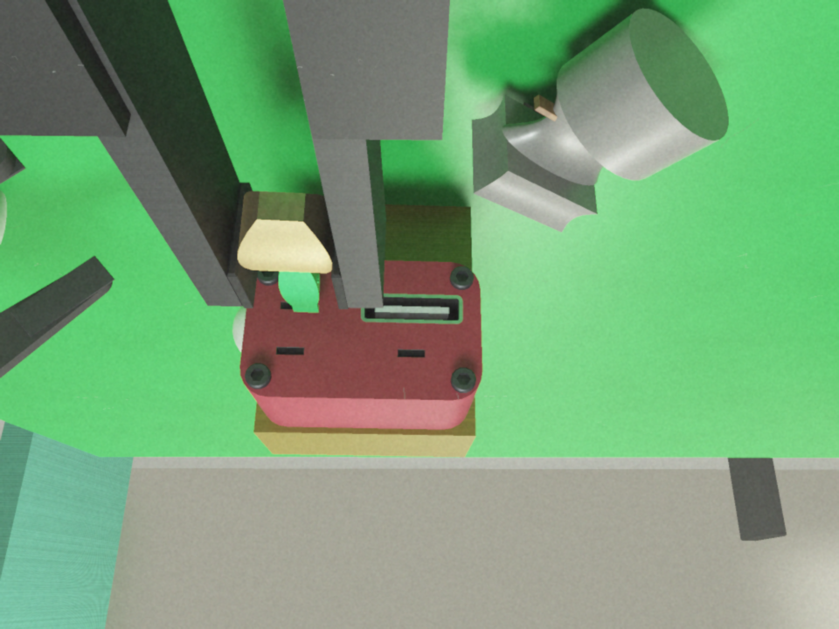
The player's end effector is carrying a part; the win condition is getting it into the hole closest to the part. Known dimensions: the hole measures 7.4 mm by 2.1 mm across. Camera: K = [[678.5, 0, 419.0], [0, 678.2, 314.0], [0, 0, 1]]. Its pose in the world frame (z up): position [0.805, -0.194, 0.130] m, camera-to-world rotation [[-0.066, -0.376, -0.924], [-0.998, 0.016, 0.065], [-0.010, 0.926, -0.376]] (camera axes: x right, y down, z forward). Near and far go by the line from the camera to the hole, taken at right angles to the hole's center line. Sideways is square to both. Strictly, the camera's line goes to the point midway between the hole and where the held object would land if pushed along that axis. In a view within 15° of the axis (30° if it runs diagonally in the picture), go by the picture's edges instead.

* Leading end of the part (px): x=306, y=309
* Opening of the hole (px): x=294, y=305
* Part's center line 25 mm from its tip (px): x=298, y=276
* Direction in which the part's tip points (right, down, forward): [-0.08, 0.32, 0.95]
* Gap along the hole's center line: 0.25 cm
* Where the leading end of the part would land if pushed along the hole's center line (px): x=307, y=313
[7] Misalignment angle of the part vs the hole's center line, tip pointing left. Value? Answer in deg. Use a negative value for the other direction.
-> 1
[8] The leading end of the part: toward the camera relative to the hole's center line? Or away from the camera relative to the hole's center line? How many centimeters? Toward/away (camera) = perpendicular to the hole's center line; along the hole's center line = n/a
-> 0.34 cm toward
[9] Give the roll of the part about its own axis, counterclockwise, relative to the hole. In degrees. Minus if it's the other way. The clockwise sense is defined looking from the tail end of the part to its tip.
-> 0
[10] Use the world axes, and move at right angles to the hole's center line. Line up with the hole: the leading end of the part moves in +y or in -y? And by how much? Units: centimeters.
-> 0.39 cm +y
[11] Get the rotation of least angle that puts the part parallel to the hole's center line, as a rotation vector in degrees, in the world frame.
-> [0, 4, 3]
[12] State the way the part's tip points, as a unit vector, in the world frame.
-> [-0.99, 0.15, -0.06]
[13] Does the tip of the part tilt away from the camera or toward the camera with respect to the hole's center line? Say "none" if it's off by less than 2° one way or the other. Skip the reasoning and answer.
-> Away
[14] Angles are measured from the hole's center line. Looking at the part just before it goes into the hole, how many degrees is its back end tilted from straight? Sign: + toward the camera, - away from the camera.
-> +4°
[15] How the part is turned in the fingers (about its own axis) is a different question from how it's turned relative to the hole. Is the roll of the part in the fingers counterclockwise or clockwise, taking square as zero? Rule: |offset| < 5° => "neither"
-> neither
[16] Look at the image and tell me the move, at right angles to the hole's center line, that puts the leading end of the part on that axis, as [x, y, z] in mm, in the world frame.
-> [0.4, 3.9, -2.1]
